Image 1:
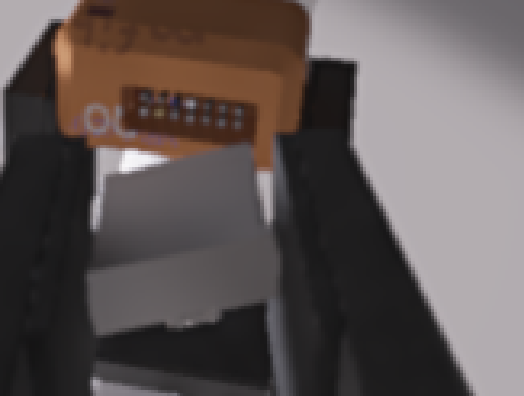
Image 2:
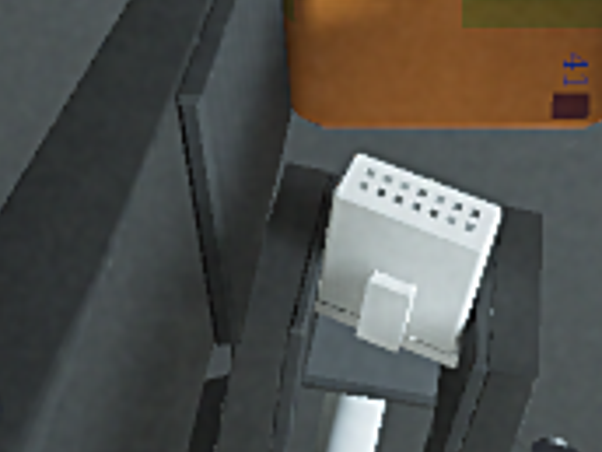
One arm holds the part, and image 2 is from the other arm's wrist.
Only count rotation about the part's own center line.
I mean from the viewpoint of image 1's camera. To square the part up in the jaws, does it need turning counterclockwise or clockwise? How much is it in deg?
clockwise, 12.7°
